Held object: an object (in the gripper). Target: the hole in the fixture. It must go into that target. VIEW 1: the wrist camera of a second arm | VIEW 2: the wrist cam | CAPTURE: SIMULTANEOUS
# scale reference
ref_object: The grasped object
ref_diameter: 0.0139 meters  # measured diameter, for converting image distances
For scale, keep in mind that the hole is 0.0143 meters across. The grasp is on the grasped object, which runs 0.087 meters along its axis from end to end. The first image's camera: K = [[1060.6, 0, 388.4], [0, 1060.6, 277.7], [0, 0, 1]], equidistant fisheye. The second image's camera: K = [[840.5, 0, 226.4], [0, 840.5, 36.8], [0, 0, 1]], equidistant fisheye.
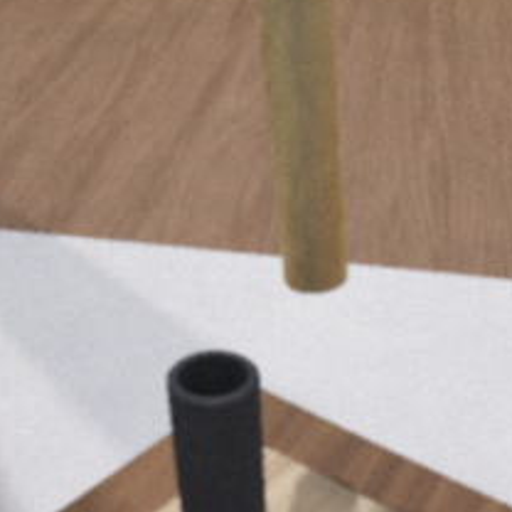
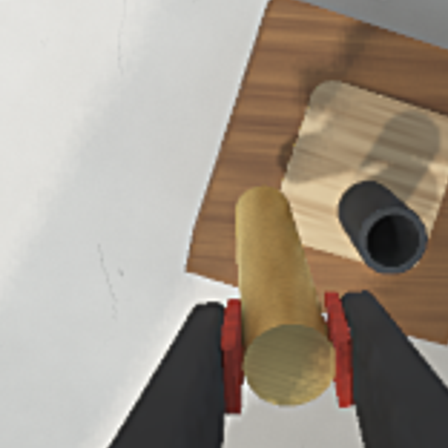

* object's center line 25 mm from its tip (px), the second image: (268, 242)
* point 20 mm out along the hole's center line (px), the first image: (206, 287)
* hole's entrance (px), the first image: (212, 375)
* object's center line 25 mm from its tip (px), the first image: (307, 171)
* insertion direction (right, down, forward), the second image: [0.00, 0.01, 1.00]
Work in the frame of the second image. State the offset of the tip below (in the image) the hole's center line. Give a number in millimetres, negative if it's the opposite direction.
-9
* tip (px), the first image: (316, 277)
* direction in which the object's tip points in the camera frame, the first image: [0.04, 0.87, 0.50]
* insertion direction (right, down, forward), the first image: [-0.03, 0.86, 0.51]
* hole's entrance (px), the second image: (393, 240)
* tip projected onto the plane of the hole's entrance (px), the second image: (262, 209)
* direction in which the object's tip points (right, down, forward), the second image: [0.00, -0.06, 1.00]
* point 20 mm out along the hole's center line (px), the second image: (409, 259)
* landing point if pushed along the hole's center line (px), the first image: (316, 297)
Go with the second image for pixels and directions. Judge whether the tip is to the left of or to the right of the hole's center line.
left
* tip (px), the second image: (263, 212)
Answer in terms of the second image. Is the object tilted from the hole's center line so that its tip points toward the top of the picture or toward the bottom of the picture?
up
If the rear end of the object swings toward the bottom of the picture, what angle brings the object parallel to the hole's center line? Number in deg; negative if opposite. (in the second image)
-4
